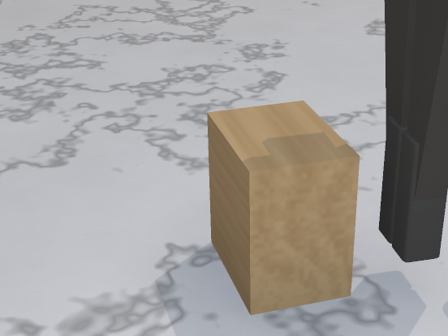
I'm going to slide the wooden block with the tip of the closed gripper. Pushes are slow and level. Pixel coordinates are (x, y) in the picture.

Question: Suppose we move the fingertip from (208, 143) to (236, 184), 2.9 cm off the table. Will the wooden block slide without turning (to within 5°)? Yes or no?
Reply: No
